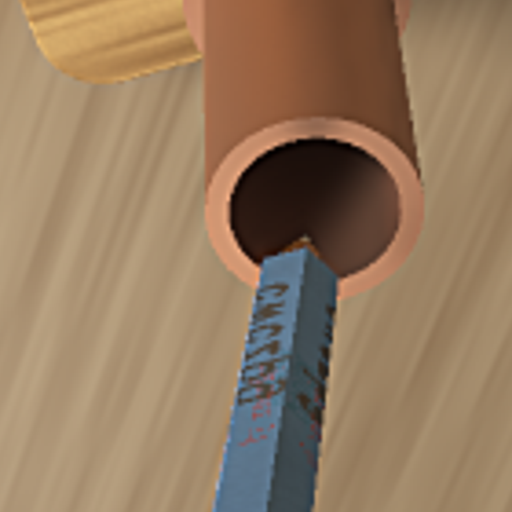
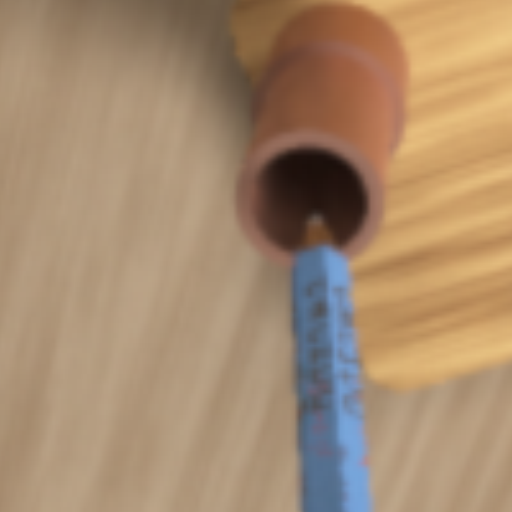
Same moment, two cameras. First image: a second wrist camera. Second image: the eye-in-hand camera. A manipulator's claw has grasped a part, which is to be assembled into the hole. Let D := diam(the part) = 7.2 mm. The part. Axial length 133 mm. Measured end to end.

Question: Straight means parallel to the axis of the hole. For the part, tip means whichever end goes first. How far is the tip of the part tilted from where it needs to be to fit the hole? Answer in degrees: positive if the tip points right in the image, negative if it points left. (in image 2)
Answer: -9°

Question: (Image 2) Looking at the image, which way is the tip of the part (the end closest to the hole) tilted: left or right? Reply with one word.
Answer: left

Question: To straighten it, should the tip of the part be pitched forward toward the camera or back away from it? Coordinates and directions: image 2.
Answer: The tip should be pitched back away from the camera.

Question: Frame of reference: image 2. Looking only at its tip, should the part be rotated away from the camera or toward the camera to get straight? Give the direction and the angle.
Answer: Away from the camera, 13°

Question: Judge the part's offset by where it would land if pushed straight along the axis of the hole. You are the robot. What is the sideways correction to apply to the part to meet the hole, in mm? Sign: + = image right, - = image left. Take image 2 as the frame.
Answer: -1.1 mm

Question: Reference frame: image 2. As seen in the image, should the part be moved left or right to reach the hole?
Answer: Left

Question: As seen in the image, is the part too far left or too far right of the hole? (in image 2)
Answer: Too far right
